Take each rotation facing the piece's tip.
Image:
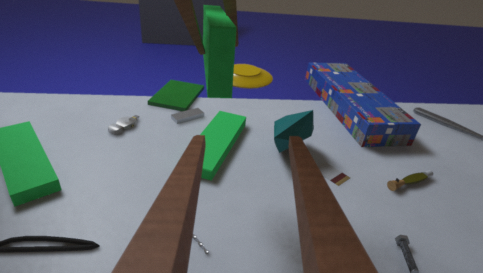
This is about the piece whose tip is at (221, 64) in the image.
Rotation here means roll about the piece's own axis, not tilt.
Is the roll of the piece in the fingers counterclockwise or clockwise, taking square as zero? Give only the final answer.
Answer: clockwise
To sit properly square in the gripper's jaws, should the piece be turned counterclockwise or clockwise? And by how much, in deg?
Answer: 17 degrees counterclockwise
